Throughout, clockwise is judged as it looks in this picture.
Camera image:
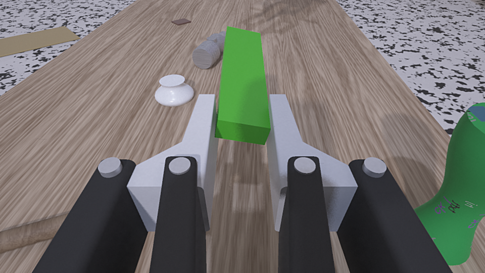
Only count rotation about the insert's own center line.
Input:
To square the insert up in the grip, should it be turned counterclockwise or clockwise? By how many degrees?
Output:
Counterclockwise, 12°
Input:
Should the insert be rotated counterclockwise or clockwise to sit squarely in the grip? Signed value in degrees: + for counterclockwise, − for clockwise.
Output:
+12
